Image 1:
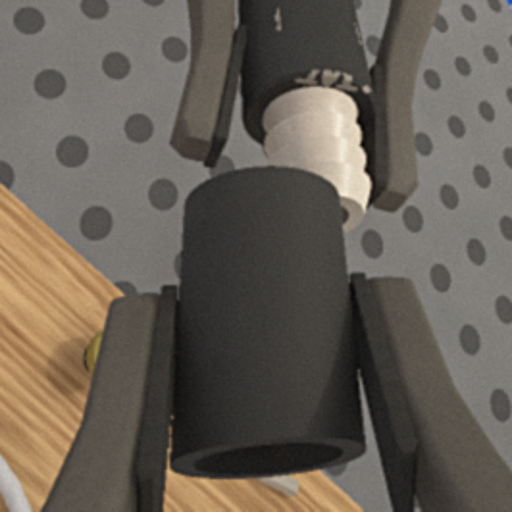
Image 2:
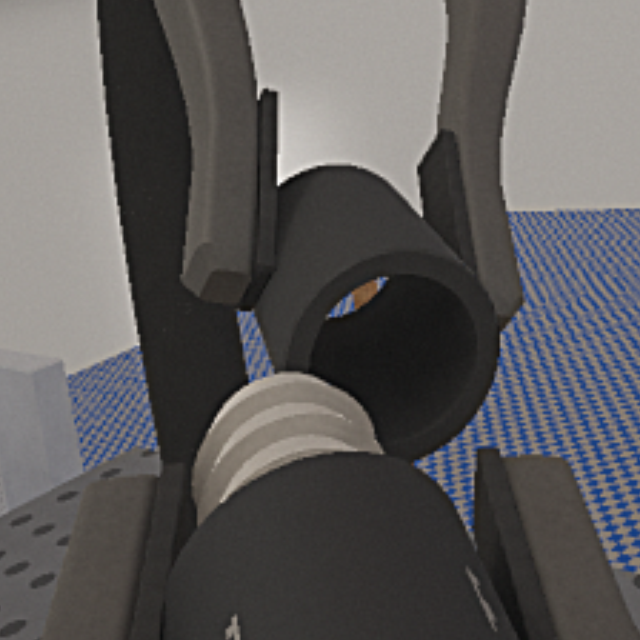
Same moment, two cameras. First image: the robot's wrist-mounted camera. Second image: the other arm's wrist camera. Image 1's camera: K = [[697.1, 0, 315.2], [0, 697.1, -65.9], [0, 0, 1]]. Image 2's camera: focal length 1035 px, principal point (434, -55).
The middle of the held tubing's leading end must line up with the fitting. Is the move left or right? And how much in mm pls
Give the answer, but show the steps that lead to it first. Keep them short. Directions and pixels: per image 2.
Leading end at (395, 359), fitting at (279, 436)
Gap along the axis ≈ 1.4 mm
Pushed straight on, it lands at (399, 368)
Its miss has a component of 137.4 px right
Scale that way ≈ 11.71 px/mm
Offset = 137.4 / 11.71 = 11.7 mm
So: left, 11.7 mm

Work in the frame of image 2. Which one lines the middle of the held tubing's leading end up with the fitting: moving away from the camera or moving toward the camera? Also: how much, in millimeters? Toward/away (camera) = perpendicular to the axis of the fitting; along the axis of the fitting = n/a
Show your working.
Image 2: leading end at (395, 359), fitting at (279, 436)
Image 1: leading end at (262, 202), fitting at (322, 218)
Let g be the gap along the axis, d the offset away from image 2's camera, and s the offset to the right in image 2
s ≈ 11.7 mm
In image 2 it looks 2.6 mm out along the axis: 0.59 g - 0.8 d + 0.08 s = 2.6
In image 1 it looks -3.0 mm out along the axis: 0.88 g + 0.34 d - 0.33 s = -3.0
Solving: g = 1.4 mm, d = -1.1 mm
So: away, 1.1 mm

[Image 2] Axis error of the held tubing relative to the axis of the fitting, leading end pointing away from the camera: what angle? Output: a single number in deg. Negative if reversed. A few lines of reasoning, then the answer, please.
Leading end at (395, 359)
20 mm back along its center line: (345, 277)
If it were straight, that would be at (346, 259)
The difference has a component of 15.0 px away from the camera
At about 8.24 px/mm, that's 15.0 / 8.24 = 1.8 mm
Its back end leans asin(1.8 / 20) = 5° that way, so its leading end points toward the camera
So: -5

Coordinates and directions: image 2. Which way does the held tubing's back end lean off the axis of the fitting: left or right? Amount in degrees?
left, 2 deg
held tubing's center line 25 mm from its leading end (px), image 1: (268, 426)
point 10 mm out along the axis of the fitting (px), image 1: (331, 288)
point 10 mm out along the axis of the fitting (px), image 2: (262, 372)
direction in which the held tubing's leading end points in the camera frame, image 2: [0.31, 0.07, -0.95]
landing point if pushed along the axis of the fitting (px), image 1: (262, 192)

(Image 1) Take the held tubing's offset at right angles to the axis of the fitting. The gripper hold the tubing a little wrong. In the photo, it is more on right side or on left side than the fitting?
Left side

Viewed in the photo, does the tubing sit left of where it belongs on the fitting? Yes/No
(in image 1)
Yes
